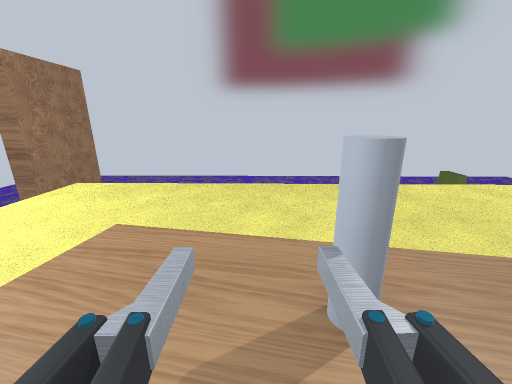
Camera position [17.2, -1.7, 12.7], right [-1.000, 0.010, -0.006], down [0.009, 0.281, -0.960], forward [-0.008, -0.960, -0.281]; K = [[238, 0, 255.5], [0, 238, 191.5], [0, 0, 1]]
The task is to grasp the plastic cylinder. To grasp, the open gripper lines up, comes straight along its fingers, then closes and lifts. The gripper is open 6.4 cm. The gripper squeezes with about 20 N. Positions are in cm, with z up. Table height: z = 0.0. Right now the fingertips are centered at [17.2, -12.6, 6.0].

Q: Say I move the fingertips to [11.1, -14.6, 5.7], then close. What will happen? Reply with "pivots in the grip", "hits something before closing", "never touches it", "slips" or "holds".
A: holds
